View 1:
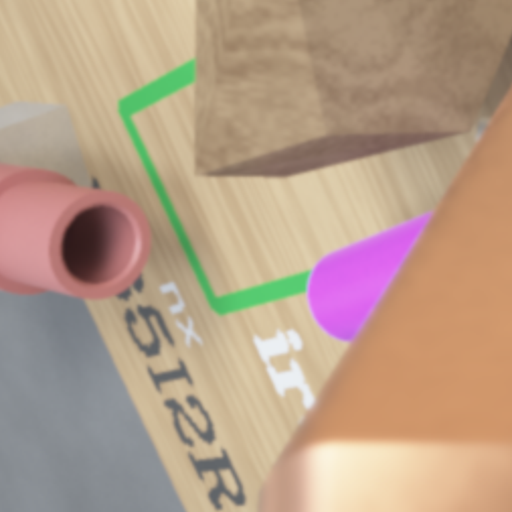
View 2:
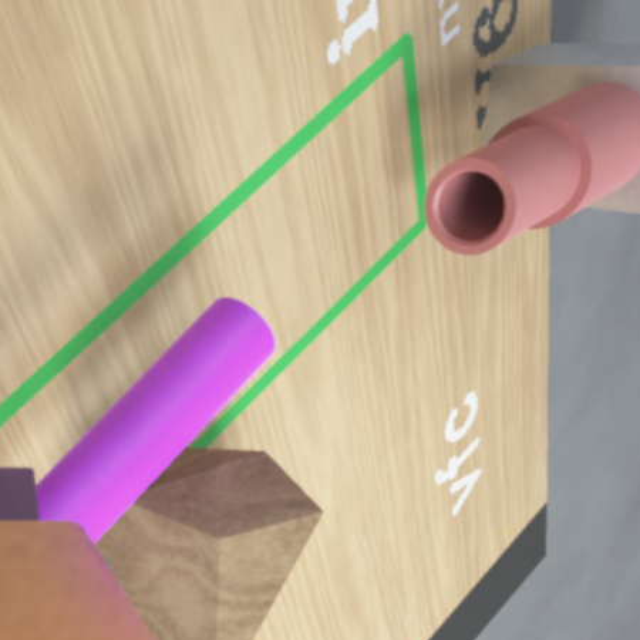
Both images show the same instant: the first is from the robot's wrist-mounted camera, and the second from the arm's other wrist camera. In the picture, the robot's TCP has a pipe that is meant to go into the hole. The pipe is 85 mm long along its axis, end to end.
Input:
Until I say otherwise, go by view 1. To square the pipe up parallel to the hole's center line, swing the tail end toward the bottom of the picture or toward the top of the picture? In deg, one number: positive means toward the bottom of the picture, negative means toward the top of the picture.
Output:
17

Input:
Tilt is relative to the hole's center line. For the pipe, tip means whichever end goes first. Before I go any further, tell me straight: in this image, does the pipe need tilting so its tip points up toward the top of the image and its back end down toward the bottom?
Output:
Yes

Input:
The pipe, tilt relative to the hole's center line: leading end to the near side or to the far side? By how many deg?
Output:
Far side, 11 degrees

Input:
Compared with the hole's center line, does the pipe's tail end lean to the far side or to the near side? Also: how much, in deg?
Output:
Near side, 11 degrees

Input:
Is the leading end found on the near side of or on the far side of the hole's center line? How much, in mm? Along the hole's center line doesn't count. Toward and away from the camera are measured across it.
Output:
0.0 mm

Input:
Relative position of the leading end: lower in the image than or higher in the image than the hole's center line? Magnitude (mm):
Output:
Lower, 0.1 mm
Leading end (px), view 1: (349, 295)
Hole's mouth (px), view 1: (101, 245)
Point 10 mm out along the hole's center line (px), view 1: (135, 252)
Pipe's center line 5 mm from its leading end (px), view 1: (369, 287)
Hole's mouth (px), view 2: (468, 207)
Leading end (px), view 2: (242, 328)
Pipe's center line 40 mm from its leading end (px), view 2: (74, 504)
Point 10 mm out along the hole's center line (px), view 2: (436, 224)
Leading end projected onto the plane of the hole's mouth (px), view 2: (468, 207)
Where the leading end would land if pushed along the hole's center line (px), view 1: (101, 245)
